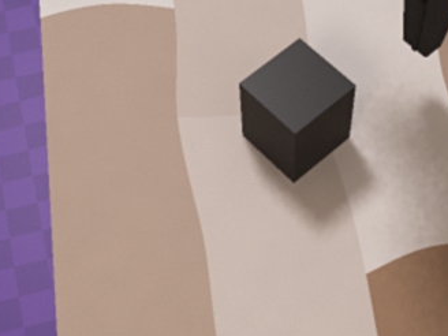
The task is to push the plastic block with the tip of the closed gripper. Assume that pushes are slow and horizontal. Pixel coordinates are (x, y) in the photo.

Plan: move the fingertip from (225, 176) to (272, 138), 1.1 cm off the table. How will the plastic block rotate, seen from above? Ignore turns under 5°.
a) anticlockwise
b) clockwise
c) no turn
c
